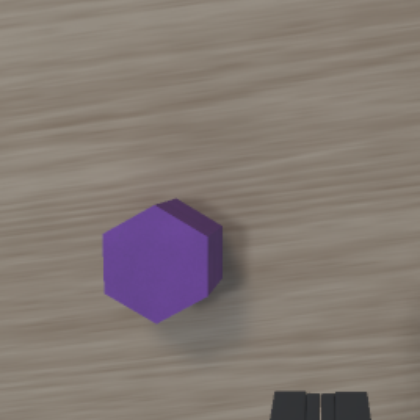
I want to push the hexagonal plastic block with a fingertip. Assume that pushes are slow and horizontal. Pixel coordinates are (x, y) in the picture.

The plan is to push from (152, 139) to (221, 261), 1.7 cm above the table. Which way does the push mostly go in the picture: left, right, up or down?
down

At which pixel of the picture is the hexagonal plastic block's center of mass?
(166, 257)

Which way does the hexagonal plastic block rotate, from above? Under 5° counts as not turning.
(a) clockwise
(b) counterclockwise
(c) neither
a
